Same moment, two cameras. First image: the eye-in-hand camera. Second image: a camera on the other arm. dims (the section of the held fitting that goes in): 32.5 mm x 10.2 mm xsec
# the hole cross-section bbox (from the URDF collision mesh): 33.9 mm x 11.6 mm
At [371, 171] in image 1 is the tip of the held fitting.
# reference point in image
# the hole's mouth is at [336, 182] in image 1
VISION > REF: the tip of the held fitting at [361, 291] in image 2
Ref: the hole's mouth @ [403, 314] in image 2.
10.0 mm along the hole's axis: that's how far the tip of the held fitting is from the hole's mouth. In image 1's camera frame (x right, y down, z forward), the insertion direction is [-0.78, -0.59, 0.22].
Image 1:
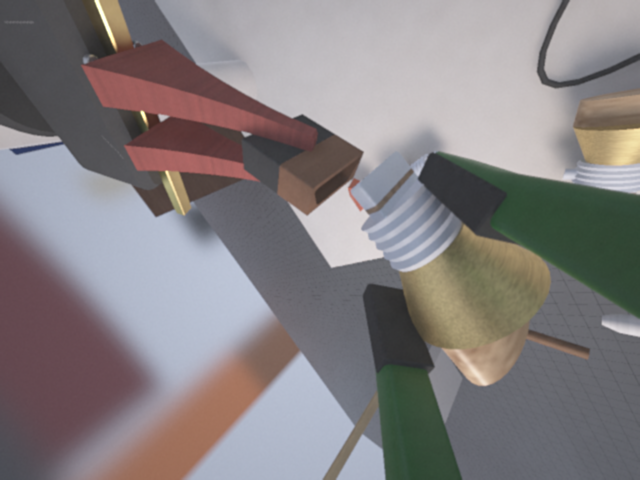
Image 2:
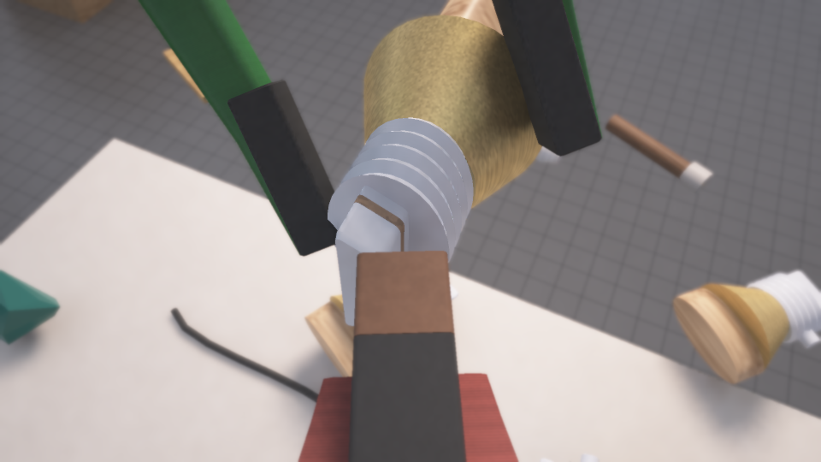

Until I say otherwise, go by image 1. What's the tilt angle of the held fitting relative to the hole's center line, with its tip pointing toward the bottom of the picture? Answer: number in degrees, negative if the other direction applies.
-17.1
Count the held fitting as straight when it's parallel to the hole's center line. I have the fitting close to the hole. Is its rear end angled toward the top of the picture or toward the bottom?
Bottom
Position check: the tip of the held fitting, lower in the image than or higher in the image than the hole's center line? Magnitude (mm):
higher, 11 mm
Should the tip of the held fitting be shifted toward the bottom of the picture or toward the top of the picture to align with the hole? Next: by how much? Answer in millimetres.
down, 11 mm
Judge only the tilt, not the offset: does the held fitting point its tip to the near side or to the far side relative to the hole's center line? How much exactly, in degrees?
near side, 13.0 deg
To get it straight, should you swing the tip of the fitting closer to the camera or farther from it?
farther
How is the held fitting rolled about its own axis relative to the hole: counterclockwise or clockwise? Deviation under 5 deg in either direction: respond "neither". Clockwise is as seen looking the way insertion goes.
neither
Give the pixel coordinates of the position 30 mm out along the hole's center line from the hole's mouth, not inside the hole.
[397, 222]
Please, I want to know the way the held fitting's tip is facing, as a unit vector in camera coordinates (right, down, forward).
[-0.65, -0.76, -0.09]
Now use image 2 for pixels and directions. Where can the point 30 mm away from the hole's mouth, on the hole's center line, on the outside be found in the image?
[400, 201]
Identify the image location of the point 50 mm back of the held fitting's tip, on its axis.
[435, 145]
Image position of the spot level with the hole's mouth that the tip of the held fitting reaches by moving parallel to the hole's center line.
[360, 333]
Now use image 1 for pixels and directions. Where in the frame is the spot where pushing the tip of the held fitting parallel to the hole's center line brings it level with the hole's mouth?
[351, 159]
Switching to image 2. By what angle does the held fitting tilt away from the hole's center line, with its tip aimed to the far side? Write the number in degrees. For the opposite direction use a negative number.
1.0
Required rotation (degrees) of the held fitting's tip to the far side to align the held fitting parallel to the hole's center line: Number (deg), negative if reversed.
-1.0
